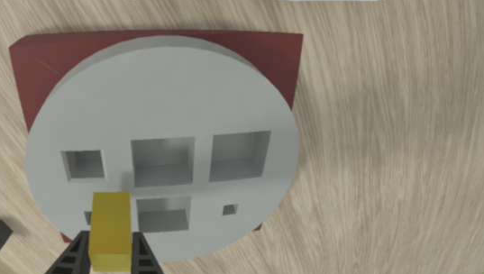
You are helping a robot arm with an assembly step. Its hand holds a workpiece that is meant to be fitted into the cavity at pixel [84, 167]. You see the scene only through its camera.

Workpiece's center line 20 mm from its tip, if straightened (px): (110, 230)
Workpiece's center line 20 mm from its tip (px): (112, 232)
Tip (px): (112, 202)
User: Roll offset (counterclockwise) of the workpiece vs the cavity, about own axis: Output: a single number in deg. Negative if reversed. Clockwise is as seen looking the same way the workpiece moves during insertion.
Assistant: -2.8
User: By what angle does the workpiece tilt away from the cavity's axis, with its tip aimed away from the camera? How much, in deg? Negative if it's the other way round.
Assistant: -5.1
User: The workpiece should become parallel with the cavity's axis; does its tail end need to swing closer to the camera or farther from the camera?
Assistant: Closer
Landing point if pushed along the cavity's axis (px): (114, 186)
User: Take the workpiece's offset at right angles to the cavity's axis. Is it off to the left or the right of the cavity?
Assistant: right
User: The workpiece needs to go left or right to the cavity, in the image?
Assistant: Left
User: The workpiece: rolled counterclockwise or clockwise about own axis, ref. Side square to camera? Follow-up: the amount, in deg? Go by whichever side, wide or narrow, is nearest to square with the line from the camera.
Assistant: 4.7° counterclockwise
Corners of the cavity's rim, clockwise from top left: (64, 153), (100, 152), (104, 180), (70, 180)
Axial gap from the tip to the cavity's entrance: 13 mm
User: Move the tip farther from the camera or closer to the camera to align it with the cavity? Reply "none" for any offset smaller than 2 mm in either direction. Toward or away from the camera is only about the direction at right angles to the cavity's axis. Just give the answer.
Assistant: Closer
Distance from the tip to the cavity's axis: 22 mm
